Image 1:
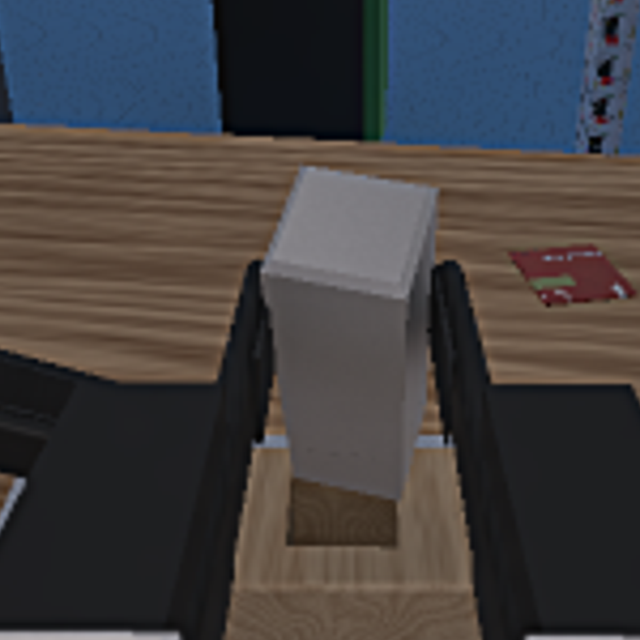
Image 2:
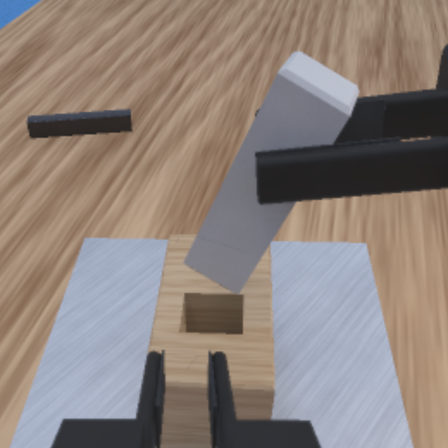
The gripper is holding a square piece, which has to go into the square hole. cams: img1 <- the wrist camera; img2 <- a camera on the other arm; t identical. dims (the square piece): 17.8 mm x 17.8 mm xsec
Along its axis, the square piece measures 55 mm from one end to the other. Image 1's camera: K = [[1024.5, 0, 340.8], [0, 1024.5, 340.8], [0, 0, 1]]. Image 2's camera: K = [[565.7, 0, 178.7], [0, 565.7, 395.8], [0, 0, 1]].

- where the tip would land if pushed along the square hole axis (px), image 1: (360, 514)
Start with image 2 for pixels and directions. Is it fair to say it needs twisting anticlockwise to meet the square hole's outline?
Yes
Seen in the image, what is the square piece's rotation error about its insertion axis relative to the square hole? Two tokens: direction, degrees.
clockwise 15
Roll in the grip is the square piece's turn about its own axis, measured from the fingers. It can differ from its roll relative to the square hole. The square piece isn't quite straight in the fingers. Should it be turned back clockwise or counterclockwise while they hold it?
It should be turned back counterclockwise, 14 degrees.
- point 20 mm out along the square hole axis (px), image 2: (213, 257)
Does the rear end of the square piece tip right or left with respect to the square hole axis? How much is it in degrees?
right, 24 deg
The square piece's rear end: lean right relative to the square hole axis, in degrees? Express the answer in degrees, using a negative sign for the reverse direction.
24
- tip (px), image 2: (217, 266)
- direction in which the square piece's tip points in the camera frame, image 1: [0.04, 0.56, 0.82]
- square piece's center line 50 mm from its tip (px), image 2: (310, 101)
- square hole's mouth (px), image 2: (212, 312)
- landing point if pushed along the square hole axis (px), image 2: (217, 306)
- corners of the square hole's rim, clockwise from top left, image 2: (184, 292), (243, 294), (243, 334), (179, 332)
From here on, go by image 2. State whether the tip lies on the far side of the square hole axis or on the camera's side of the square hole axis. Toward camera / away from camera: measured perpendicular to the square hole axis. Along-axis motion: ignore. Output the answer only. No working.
far side
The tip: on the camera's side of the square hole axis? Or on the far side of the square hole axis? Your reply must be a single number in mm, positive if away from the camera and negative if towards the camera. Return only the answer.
3.0
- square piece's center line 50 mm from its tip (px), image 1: (352, 251)
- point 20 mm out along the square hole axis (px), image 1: (342, 415)
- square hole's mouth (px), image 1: (343, 509)
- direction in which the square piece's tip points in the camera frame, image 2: [-0.37, 0.58, 0.73]
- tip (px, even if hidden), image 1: (360, 445)
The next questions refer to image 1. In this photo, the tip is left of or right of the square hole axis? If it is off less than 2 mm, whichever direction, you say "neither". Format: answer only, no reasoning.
right
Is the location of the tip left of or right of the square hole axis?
right
